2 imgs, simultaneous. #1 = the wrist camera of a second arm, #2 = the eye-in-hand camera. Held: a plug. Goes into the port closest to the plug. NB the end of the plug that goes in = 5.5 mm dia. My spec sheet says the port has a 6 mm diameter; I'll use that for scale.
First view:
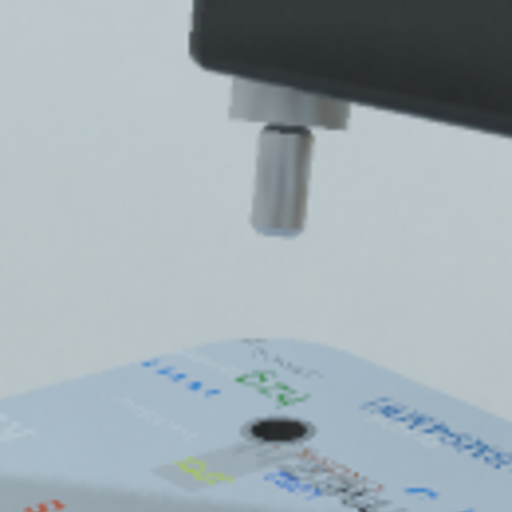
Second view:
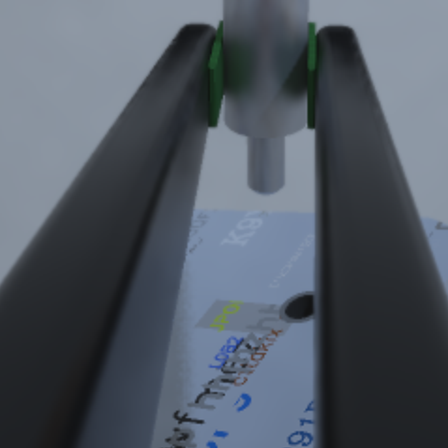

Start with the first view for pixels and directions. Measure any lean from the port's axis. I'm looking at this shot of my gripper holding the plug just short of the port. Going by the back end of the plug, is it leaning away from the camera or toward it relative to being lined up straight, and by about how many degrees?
Away from the camera, 14.8°
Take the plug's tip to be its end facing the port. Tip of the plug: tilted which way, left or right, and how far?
6.1° to the left
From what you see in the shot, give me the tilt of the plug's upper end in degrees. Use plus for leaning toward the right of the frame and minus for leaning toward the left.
6.1°
